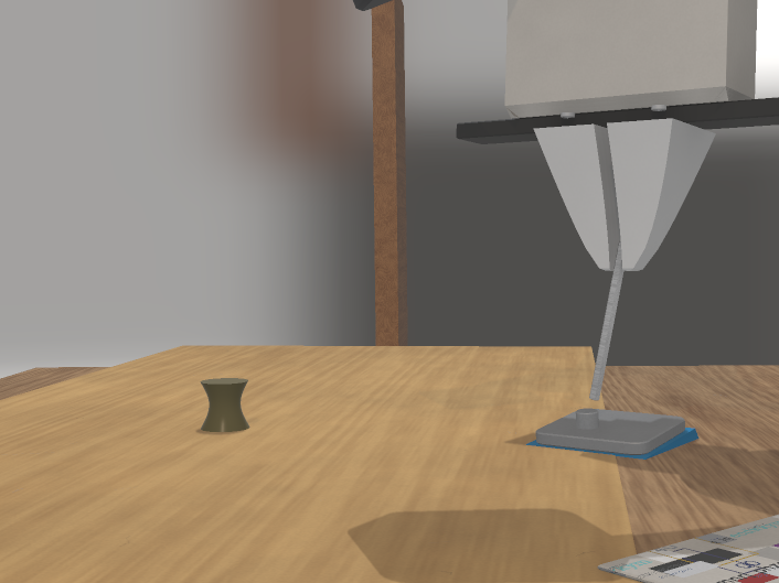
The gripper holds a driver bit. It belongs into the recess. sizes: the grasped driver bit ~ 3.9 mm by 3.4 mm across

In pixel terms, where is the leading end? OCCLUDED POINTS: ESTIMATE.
(594, 399)

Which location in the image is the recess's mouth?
(586, 410)

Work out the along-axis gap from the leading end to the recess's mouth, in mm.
2

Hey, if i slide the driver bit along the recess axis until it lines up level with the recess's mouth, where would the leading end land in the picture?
(594, 403)

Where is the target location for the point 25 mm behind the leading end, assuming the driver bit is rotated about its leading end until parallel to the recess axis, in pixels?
(590, 330)

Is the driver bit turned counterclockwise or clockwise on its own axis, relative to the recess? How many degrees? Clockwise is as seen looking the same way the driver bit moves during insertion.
Unclear from this view: somewhere between 26° clockwise and 20° counterclockwise. A closer look or another angle would help.

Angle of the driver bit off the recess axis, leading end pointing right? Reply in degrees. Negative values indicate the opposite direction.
-13

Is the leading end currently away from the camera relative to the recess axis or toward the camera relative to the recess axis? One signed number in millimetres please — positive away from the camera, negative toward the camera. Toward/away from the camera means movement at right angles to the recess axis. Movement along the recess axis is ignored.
10

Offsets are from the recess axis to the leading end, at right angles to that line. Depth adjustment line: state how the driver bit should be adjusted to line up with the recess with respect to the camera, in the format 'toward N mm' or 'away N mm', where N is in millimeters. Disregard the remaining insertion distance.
toward 10 mm

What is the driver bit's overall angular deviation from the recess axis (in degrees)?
13

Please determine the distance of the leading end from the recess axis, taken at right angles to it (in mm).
10
